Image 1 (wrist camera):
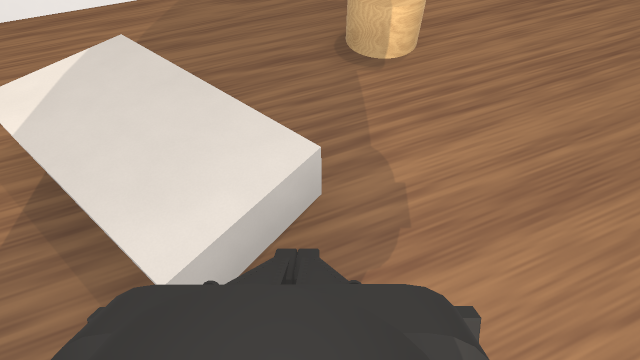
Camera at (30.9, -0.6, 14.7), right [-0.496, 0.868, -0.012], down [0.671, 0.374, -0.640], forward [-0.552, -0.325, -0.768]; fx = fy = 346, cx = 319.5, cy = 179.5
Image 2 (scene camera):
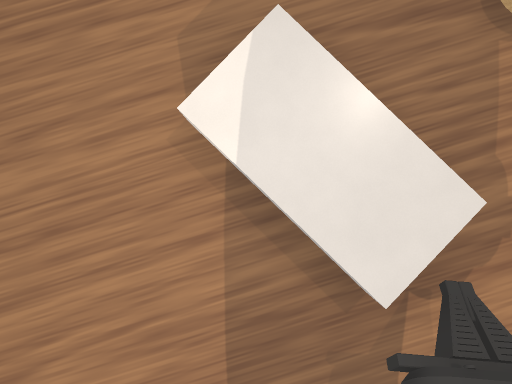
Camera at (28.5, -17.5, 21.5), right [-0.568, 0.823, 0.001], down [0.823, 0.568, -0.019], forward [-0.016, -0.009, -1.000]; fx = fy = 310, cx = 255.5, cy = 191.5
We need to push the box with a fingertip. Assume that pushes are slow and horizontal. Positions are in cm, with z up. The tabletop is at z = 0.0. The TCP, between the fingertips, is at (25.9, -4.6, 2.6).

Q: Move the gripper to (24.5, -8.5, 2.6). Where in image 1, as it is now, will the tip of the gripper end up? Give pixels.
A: (238, 191)

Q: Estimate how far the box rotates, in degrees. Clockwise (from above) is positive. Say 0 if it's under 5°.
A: 0

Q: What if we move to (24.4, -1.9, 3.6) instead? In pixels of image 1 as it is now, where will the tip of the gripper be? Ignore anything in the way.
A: (382, 241)

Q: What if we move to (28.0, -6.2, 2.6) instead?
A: (230, 281)
